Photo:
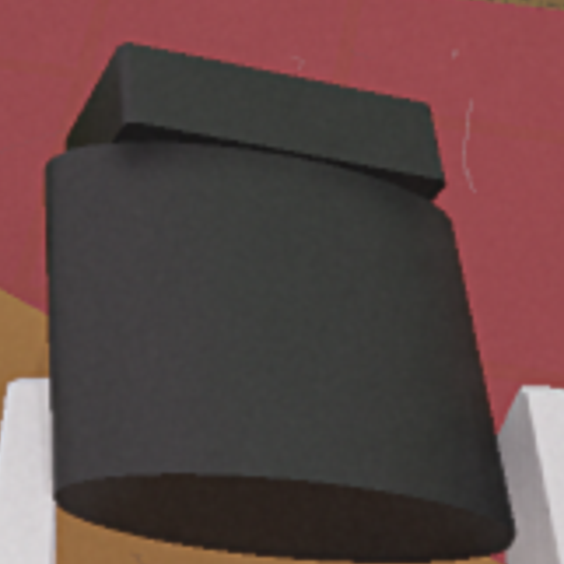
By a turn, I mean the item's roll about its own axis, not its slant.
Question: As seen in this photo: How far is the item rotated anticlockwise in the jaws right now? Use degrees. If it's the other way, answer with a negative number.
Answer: -19
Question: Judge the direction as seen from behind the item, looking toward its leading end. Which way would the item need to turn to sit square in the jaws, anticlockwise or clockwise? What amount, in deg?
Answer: anticlockwise, 19°
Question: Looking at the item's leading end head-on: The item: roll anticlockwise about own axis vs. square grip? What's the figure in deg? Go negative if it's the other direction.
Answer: 19
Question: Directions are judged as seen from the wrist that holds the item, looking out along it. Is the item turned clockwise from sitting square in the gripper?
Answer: yes
